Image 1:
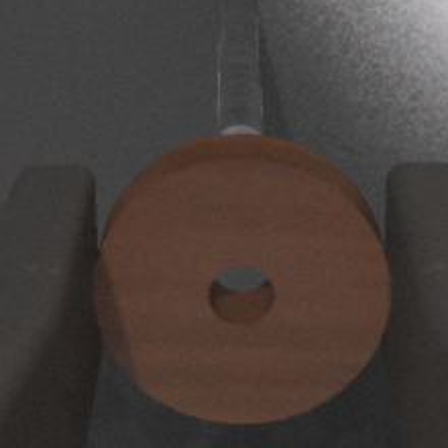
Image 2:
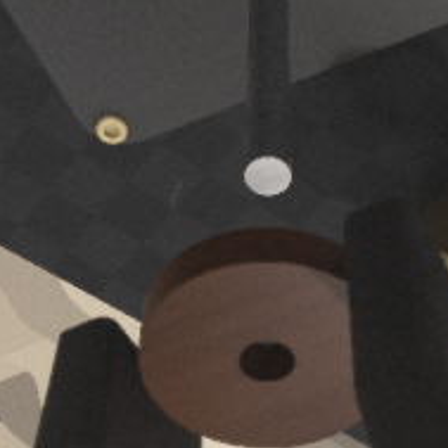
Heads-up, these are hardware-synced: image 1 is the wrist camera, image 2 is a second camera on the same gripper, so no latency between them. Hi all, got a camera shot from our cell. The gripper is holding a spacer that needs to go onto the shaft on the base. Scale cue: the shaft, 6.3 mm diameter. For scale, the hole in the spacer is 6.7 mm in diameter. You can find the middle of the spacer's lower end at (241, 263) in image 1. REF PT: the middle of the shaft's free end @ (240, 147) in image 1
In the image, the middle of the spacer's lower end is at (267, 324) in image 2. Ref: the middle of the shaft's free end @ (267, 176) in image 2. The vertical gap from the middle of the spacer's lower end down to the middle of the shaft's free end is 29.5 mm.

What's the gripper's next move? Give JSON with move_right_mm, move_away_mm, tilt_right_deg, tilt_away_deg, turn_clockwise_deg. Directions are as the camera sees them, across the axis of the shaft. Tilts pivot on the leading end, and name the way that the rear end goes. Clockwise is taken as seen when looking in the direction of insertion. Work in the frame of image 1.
{"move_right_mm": 0.0, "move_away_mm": 0.1, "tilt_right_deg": 0, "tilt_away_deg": 0, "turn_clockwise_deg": 0}
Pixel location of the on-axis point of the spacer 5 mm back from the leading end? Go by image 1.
(241, 288)
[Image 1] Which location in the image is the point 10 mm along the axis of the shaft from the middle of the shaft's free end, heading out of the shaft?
(240, 181)
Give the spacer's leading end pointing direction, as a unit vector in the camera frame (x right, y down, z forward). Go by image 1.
[0.02, -0.27, 0.96]
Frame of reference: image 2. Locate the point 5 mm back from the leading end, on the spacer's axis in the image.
(267, 352)
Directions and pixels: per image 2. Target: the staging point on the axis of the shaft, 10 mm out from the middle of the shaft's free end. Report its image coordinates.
(267, 222)
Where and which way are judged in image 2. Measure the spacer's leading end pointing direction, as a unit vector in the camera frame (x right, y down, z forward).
[0.00, -0.70, 0.72]
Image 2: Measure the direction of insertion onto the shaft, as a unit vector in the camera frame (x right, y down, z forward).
[0.00, -0.70, 0.72]
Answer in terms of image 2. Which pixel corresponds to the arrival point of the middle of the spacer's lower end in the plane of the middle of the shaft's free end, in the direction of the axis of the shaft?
(268, 177)
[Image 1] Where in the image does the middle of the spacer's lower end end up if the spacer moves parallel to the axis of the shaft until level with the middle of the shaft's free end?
(239, 146)
